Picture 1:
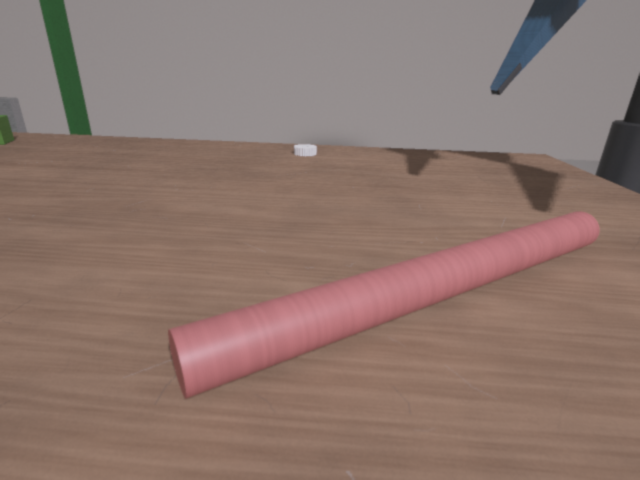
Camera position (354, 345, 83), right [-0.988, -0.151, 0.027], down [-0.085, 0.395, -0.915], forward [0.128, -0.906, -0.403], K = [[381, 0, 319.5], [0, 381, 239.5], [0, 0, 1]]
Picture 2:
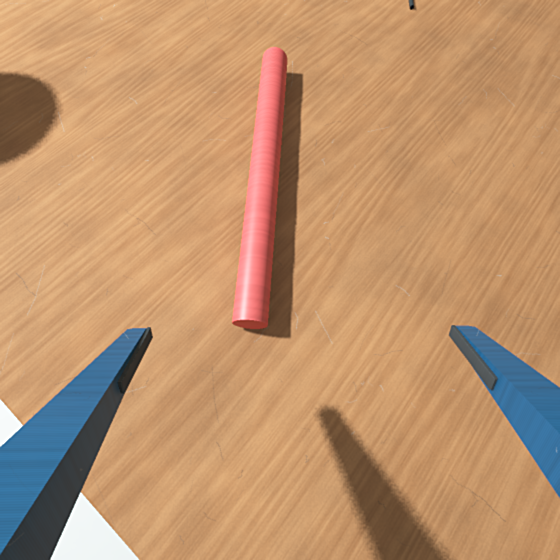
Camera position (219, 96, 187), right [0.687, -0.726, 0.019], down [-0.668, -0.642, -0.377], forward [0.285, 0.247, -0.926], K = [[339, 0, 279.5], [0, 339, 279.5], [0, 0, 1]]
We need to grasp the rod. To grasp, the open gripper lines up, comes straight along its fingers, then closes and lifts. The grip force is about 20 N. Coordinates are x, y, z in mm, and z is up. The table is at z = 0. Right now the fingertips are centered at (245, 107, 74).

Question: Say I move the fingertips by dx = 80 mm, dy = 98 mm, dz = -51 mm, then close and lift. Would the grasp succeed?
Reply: No

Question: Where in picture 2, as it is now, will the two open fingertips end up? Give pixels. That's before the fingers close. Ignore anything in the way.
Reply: (182, 149) and (346, 149)

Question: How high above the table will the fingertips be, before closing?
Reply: 23 mm

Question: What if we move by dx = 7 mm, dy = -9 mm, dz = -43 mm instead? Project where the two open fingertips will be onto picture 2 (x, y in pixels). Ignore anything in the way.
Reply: (208, 356) and (430, 354)

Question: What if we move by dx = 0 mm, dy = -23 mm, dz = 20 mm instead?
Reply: (181, 371) and (557, 367)

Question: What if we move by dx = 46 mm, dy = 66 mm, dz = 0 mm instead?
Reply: (138, 148) and (376, 149)
